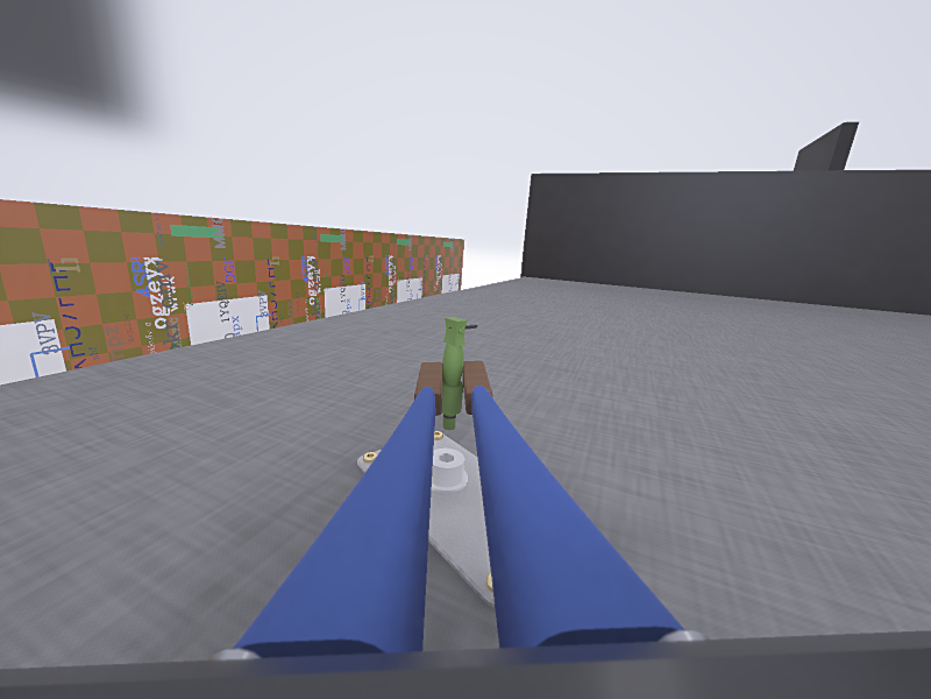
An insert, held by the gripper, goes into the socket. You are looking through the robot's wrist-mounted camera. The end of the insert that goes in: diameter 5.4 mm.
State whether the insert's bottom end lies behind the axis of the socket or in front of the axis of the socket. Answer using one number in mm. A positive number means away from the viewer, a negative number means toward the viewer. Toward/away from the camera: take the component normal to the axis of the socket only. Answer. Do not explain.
+4.4
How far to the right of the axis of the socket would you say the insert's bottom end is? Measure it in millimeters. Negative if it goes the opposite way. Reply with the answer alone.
+0.3
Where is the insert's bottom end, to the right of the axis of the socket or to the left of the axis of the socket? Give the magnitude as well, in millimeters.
right, 0.3 mm
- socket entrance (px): (446, 457)
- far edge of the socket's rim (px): (446, 453)
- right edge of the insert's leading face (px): (455, 427)
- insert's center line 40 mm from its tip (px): (454, 333)
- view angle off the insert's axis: 62.8°
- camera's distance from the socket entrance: 16.3 cm
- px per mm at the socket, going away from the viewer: 1.3
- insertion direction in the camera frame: [-0.06, 0.96, 0.28]
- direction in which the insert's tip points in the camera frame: [-0.06, 0.96, 0.28]
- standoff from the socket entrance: 11.6 mm
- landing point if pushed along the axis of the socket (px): (447, 452)
